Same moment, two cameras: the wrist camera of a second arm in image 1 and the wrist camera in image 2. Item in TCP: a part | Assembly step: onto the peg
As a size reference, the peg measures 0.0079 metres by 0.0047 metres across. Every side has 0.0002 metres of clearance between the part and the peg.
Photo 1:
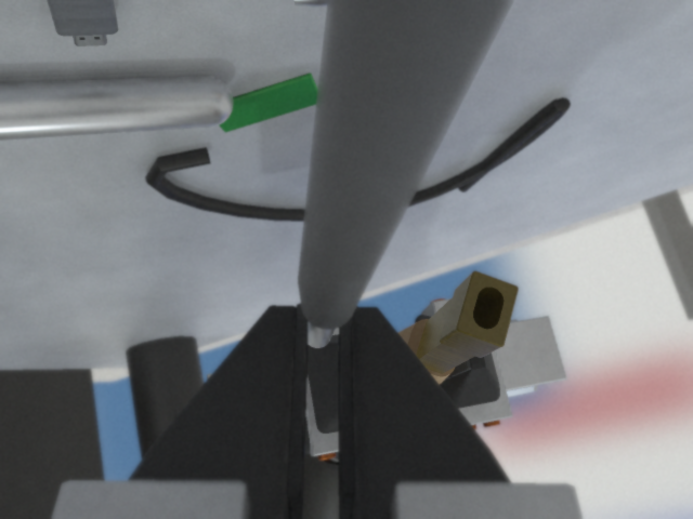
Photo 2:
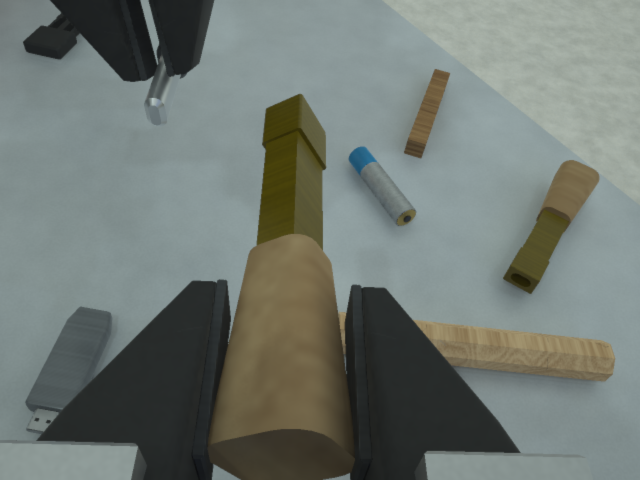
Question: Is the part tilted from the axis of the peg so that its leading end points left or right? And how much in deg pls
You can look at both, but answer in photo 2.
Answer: 0.0 degrees
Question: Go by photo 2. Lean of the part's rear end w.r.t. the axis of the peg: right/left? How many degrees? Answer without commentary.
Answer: 0.0 degrees
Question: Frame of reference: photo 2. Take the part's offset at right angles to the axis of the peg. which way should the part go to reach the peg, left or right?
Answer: left
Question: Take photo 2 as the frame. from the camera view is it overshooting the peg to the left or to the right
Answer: to the right
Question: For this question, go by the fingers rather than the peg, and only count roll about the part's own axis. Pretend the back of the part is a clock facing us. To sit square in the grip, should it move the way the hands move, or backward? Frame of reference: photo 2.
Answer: It should move the way the hands move, 30.2°.
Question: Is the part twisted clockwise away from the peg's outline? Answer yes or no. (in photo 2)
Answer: No
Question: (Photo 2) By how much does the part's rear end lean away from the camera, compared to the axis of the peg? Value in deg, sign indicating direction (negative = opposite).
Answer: 0.0
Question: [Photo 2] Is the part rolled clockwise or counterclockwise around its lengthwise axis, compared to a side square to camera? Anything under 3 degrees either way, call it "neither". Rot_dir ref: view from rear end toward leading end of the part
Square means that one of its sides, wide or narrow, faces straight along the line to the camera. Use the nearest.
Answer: Counterclockwise
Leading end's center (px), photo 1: (488,307)
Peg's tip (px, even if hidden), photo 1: (316,327)
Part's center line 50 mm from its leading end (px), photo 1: (425,353)
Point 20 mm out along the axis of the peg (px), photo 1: (310,347)
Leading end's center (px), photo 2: (296,121)
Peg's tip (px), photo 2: (154,115)
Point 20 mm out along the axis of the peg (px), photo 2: (135,174)
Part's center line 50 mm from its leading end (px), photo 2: (288,301)
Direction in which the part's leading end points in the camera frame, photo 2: [0.00, -0.75, 0.67]
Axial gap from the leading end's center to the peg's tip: 1.4 mm
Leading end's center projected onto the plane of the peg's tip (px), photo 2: (296,117)
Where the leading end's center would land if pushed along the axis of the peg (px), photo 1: (491,305)
